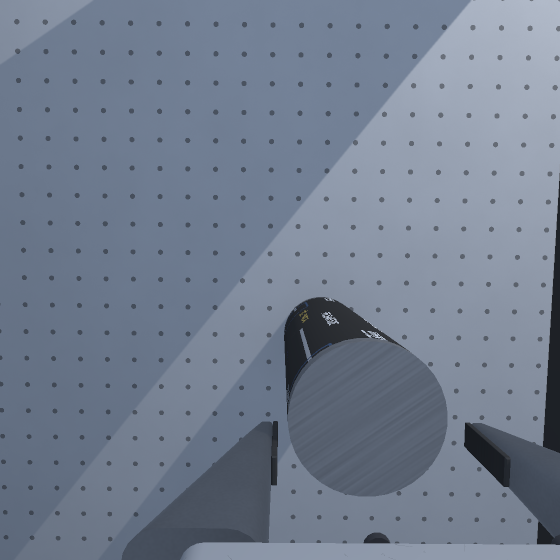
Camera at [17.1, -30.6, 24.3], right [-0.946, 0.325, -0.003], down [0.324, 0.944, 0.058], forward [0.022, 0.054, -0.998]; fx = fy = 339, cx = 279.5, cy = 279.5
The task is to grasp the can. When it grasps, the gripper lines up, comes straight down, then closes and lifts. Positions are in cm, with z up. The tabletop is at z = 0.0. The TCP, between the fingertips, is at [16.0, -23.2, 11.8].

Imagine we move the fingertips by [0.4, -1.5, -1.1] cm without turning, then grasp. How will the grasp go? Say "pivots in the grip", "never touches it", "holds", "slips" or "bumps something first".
holds

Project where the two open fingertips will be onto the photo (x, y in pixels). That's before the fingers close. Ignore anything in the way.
[258, 389] and [430, 390]

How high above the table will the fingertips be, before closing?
10.7 cm
